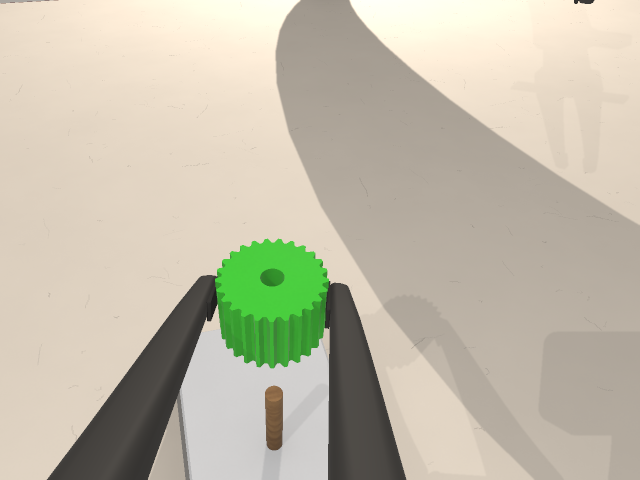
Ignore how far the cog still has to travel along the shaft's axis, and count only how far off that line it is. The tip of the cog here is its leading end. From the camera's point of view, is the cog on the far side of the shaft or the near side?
The far side
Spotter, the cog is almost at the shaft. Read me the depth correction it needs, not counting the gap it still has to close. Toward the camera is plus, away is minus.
+3 mm
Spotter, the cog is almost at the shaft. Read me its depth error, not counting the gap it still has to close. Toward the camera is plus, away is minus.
-3 mm
